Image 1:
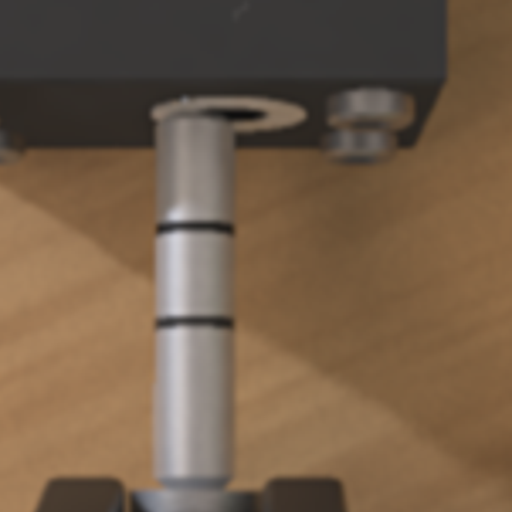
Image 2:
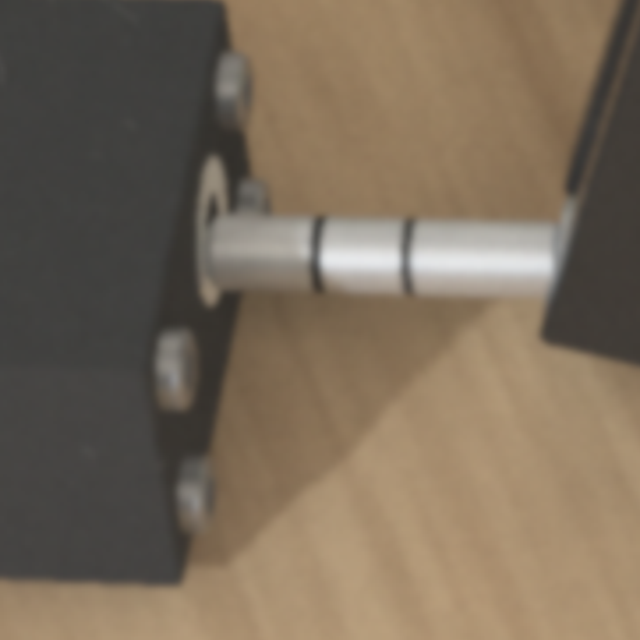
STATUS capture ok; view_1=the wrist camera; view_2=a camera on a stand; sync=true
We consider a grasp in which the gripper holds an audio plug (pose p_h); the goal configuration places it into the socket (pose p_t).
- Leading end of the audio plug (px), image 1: [195, 116]
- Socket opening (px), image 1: [229, 114]
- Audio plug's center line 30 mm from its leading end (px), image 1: [195, 489]
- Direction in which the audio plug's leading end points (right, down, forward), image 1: [0.00, -0.99, 0.12]
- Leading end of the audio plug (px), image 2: [208, 251]
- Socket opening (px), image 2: [211, 231]
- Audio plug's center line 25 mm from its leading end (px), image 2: [508, 258]
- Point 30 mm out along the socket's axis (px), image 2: [570, 244]
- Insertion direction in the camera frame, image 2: [-1.00, -0.04, 0.02]
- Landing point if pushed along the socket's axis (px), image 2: [206, 251]
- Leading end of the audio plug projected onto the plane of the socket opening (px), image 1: [195, 113]

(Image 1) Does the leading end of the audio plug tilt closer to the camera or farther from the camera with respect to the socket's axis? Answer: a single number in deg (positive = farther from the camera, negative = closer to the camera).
+1
